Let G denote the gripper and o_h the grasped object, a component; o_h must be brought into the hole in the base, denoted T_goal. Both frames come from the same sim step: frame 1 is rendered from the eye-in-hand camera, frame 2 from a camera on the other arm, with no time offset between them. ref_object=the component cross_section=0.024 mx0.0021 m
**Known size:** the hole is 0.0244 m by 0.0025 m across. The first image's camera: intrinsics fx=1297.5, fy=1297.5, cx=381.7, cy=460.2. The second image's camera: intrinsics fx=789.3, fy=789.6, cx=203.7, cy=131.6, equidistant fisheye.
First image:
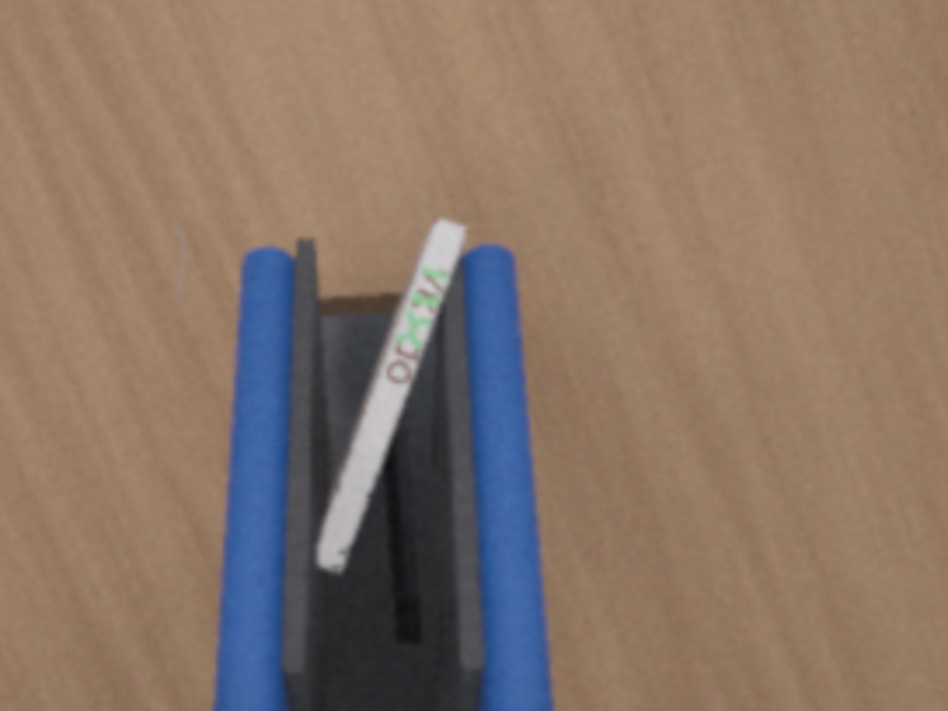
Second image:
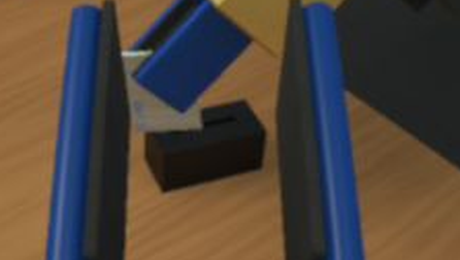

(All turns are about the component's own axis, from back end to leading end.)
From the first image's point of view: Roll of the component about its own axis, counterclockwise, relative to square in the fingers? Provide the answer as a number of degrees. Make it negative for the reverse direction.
-21
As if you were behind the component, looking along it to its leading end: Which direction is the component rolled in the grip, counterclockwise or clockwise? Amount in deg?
Clockwise, 21°
